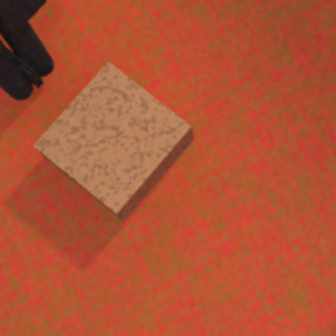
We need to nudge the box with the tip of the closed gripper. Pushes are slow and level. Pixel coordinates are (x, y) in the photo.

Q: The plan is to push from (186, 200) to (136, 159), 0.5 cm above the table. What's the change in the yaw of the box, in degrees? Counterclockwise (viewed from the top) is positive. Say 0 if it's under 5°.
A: 0
